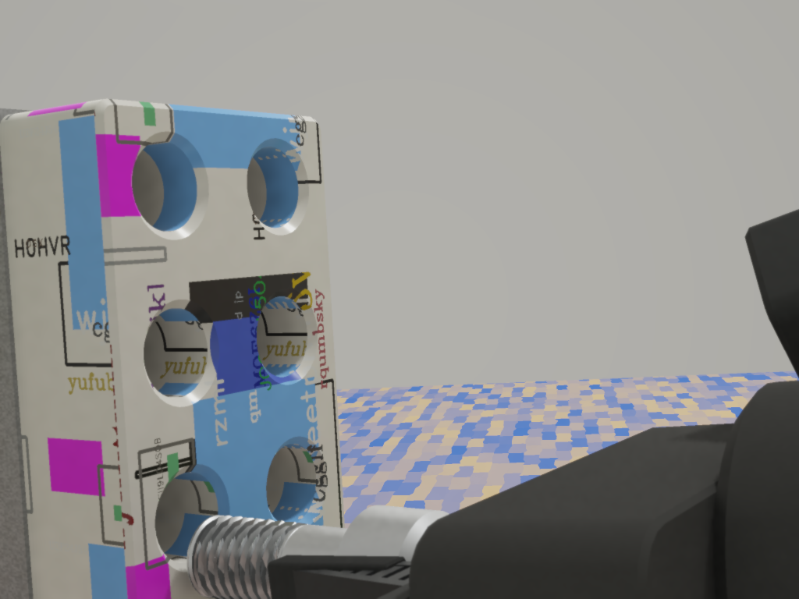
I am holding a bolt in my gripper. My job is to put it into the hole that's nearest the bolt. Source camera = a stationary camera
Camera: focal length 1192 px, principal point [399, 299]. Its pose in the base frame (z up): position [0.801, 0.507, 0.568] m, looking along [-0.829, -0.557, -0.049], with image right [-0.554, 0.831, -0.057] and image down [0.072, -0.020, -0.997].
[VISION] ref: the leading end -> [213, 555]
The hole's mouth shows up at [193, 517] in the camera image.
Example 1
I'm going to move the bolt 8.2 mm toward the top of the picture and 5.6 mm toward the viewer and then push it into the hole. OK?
Yes. It's already straight, so go ahead.
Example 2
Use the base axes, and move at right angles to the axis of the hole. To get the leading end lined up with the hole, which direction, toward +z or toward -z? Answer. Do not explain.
+z
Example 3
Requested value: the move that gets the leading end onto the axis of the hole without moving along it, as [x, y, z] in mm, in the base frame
[2.8, 0.0, 9.5]
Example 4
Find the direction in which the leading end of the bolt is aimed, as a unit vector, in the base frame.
[0.00, -1.00, 0.00]
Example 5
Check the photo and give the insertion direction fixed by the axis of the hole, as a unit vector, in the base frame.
[0.00, -1.00, 0.00]
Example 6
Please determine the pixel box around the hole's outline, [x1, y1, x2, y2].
[161, 472, 224, 563]
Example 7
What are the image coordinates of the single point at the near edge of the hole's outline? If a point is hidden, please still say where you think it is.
[162, 513]
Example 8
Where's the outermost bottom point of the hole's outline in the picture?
[186, 563]
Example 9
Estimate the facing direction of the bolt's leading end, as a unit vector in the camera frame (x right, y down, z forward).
[-0.83, 0.02, 0.56]
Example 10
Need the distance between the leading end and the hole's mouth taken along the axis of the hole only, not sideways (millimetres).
2.9
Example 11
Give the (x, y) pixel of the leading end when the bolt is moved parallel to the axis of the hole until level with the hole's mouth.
[204, 554]
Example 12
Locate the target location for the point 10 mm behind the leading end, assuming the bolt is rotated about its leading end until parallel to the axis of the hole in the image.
[245, 560]
